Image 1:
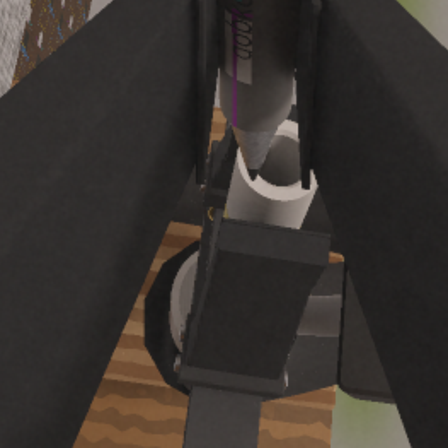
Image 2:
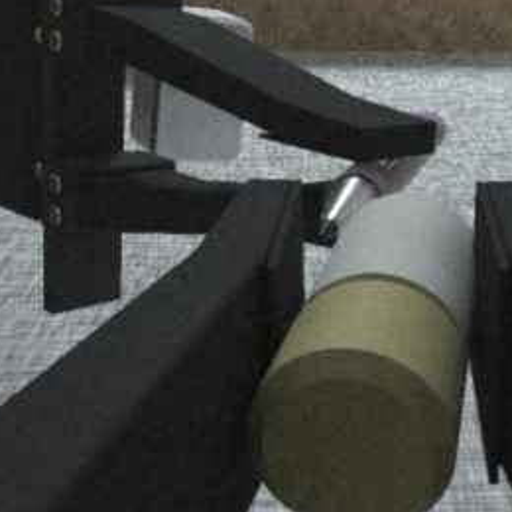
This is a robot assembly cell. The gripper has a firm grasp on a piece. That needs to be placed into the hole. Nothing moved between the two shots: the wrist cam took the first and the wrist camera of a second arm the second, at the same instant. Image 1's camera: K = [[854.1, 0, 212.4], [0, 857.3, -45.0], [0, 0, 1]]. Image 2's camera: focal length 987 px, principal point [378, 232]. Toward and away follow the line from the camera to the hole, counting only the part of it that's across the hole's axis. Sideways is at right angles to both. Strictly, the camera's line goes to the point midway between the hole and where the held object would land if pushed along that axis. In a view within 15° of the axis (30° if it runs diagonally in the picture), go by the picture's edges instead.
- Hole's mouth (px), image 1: [280, 158]
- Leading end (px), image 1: [253, 177]
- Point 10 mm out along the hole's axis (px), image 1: [287, 136]
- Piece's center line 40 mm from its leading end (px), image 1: [257, 43]
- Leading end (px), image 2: [319, 238]
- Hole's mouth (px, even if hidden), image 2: [407, 262]
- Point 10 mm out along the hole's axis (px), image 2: [416, 234]
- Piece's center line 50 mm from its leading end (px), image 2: [379, 176]
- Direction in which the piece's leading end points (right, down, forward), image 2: [-0.19, 0.24, -0.95]
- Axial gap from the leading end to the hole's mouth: 25.2 mm
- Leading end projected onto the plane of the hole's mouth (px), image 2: [280, 305]
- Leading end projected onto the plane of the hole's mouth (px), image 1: [238, 230]
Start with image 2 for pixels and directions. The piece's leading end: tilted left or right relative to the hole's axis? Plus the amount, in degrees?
Left, 5°
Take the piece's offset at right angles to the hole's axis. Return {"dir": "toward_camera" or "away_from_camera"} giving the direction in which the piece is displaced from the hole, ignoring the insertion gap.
{"dir": "away_from_camera"}
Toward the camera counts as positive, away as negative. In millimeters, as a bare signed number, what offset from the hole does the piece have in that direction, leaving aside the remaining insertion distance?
-12.8
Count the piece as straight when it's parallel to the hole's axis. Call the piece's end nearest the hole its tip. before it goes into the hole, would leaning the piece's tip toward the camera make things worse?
yes
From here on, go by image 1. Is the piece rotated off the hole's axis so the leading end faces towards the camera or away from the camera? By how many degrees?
Towards, 1°
